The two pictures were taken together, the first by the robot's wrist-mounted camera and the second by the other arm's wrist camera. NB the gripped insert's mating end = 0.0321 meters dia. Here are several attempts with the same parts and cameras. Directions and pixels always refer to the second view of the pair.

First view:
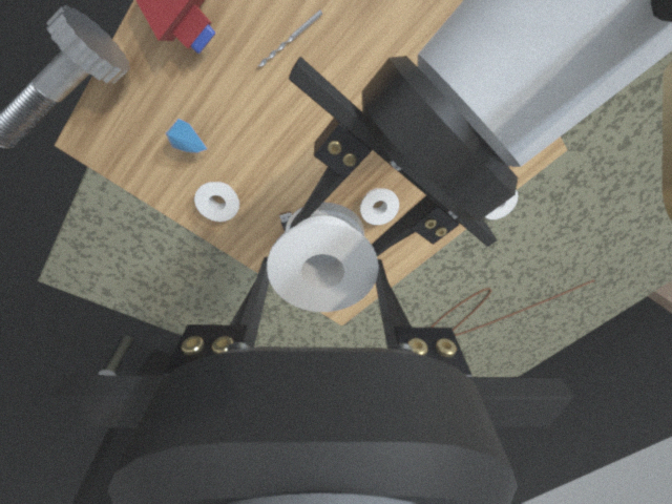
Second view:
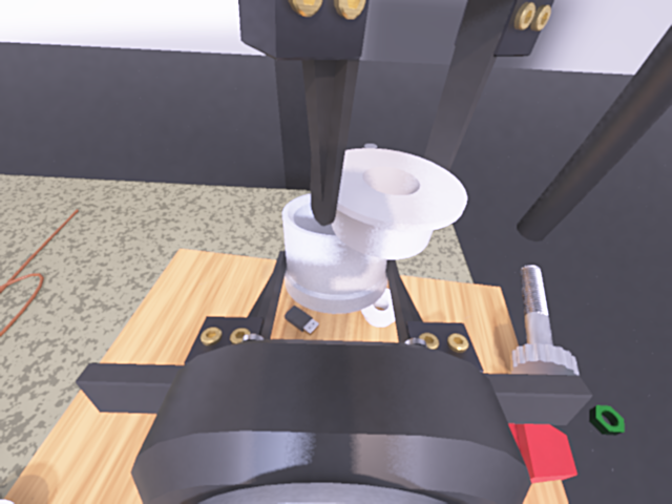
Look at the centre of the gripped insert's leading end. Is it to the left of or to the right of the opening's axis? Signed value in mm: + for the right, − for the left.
+15.3
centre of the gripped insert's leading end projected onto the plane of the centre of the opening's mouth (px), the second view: (379, 235)
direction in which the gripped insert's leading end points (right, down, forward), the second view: [-0.11, 0.75, 0.66]

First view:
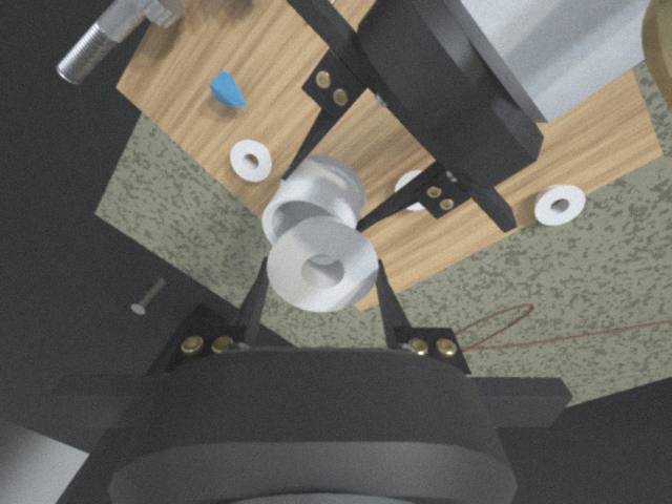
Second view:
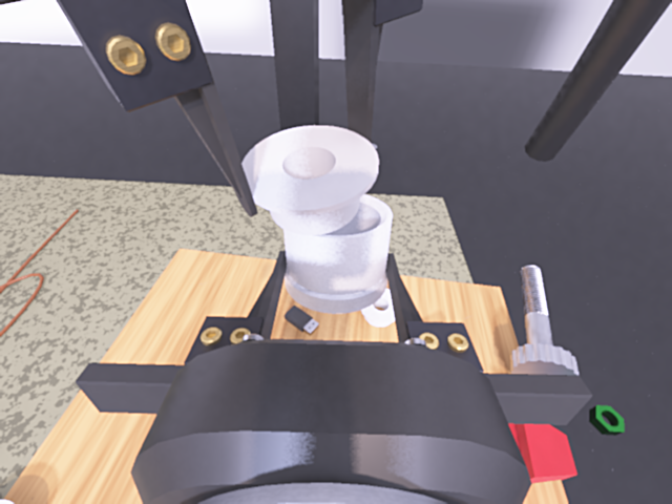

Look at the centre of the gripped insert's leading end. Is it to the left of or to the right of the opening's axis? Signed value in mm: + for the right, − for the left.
-8.3
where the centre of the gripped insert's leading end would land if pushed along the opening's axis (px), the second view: (315, 218)
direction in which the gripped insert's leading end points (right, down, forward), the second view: [0.06, 0.62, 0.78]

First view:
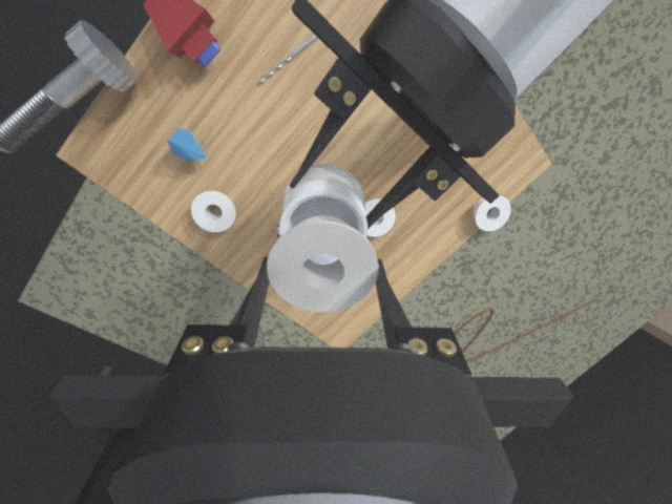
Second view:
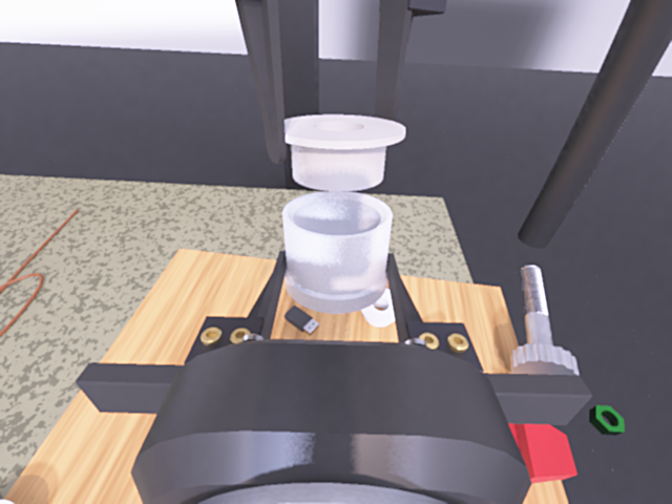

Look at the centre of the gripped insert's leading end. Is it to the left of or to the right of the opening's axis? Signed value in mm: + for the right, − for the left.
0.0
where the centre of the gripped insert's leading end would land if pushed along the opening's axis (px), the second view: (337, 211)
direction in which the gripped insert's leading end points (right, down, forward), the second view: [-0.01, 0.84, 0.54]
